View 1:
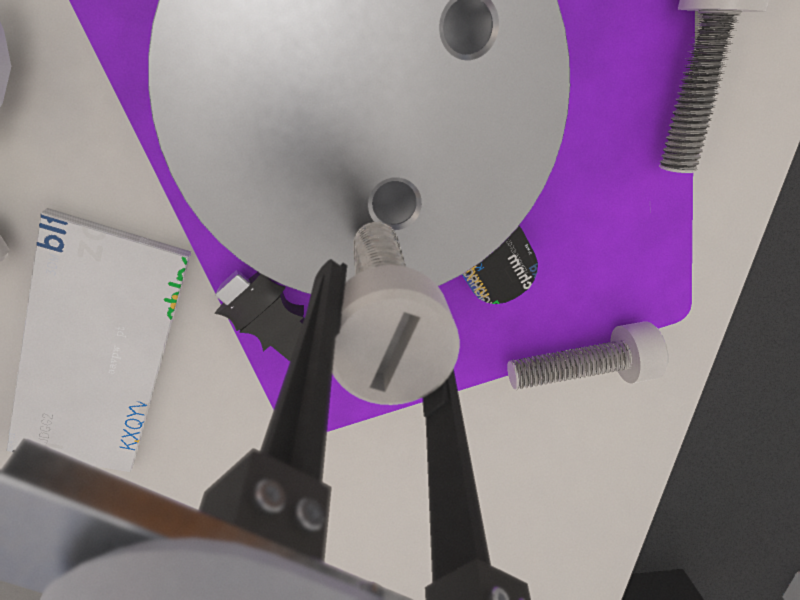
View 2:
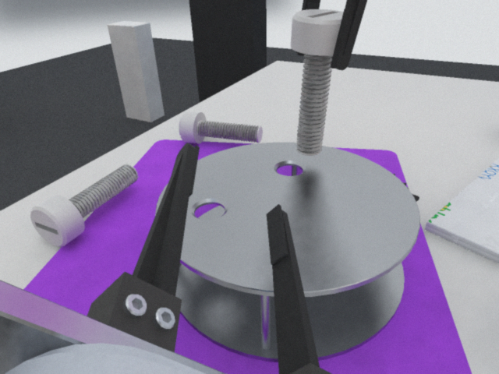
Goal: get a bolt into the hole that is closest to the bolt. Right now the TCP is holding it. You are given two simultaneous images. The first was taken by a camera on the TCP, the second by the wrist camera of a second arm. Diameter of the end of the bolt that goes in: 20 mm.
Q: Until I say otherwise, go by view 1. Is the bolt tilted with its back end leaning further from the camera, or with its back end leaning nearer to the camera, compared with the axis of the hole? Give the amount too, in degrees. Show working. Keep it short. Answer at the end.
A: If it were straight, the bolt would be seen about 22° from end-on
It's seen about 19° from end-on
Its back end leans 22 - 19 = 3° nearer to the camera, so its tip points further from the camera
Answer: 3 degrees nearer
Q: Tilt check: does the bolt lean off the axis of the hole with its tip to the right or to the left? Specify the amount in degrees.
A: 2 degrees right
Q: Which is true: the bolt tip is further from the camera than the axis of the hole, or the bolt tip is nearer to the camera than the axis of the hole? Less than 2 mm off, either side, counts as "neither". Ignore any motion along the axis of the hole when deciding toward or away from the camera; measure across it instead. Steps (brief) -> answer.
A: View 1: tip at (376, 242), hole at (395, 204)
View 2: tip at (308, 149), hole at (289, 168)
Let g be the gap along the axis, d the offset away from view 1's camera, and s the offset to the right in view 1
s ≈ -14.0 mm
In view 1 it looks 11.2 mm out along the axis: 0.32 g + 0.94 d + 0.08 s = 11.2
In view 2 it looks 14.3 mm out along the axis: 0.88 g + 0.48 d = 14.3
Solving: g = 11.2 mm, d = 9.3 mm
Answer: Further
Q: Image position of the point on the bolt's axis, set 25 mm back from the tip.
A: (379, 263)
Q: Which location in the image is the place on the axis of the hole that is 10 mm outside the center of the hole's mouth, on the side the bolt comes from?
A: (398, 211)
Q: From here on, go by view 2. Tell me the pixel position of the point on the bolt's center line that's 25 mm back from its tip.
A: (311, 119)
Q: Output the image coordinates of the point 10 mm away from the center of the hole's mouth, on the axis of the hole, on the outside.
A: (290, 156)
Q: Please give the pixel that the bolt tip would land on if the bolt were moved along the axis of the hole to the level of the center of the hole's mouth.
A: (307, 162)
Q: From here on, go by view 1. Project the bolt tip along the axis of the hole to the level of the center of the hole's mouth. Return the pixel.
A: (373, 234)
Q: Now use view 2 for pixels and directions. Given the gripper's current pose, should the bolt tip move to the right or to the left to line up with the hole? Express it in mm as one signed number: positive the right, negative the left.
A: -13.6
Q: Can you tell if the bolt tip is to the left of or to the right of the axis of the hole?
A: Right
